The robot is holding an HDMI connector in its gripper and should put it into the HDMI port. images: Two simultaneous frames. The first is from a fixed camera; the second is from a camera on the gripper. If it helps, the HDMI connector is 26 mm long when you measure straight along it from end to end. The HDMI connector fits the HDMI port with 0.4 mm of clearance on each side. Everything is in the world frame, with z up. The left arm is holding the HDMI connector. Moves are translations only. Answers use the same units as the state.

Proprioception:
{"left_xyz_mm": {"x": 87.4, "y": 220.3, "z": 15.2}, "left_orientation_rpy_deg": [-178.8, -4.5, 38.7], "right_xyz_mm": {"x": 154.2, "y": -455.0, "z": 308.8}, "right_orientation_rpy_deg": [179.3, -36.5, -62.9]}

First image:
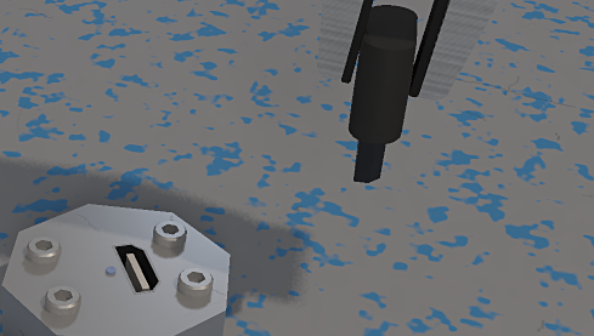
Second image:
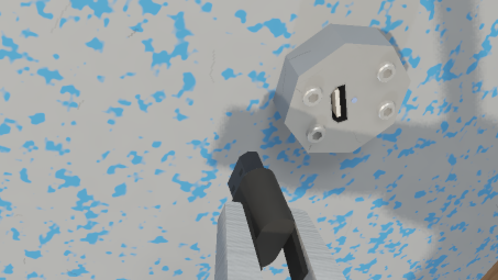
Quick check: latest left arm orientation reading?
[-178.8, -4.5, 38.7]
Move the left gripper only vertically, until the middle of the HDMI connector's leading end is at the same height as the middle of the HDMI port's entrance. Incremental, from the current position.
{"x": 0.0, "y": 0.0, "z": -25.2}
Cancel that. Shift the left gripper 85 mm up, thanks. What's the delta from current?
{"x": 0.0, "y": 0.0, "z": 85.0}
